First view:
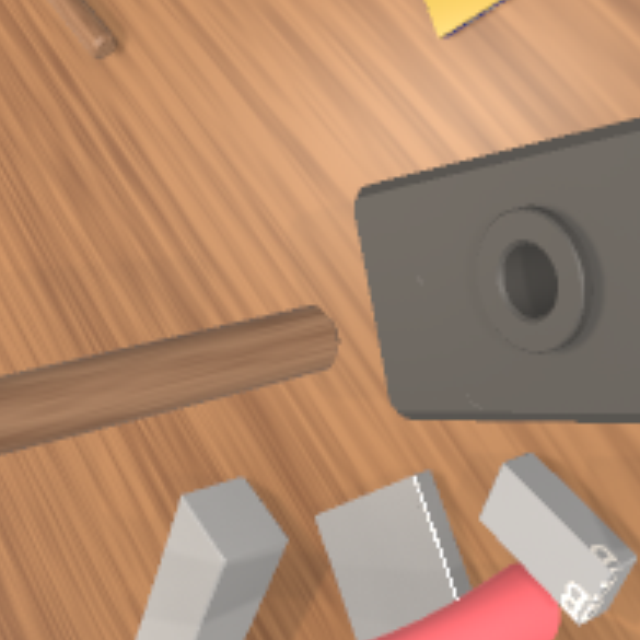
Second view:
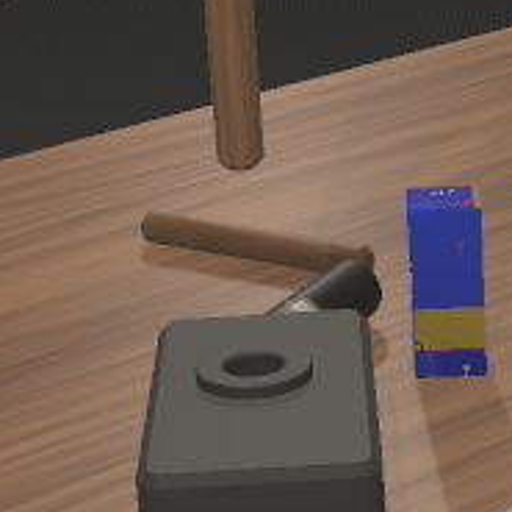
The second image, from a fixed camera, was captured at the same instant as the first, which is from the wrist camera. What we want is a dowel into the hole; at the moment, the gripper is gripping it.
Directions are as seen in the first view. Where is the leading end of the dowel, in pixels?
(325, 335)

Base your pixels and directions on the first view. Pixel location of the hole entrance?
(526, 281)

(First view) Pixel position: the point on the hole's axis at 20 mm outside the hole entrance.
(429, 306)

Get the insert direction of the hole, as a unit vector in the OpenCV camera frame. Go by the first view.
[0.91, -0.21, 0.37]

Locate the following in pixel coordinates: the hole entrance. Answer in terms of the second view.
(253, 363)

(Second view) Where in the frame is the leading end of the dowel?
(241, 166)

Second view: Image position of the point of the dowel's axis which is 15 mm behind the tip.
(234, 82)

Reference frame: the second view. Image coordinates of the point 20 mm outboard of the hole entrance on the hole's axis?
(245, 259)

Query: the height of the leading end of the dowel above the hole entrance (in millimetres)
37.5

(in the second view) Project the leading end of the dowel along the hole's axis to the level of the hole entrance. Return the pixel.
(256, 365)

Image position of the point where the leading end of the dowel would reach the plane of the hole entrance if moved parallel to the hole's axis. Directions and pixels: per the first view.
(523, 285)

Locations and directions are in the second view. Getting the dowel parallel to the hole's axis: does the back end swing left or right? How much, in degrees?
0.0°

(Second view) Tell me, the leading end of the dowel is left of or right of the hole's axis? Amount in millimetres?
0.5 mm right

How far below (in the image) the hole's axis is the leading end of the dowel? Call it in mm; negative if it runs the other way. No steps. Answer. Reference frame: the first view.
0.4

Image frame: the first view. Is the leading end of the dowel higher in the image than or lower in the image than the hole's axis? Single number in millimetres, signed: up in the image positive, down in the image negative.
-0.4
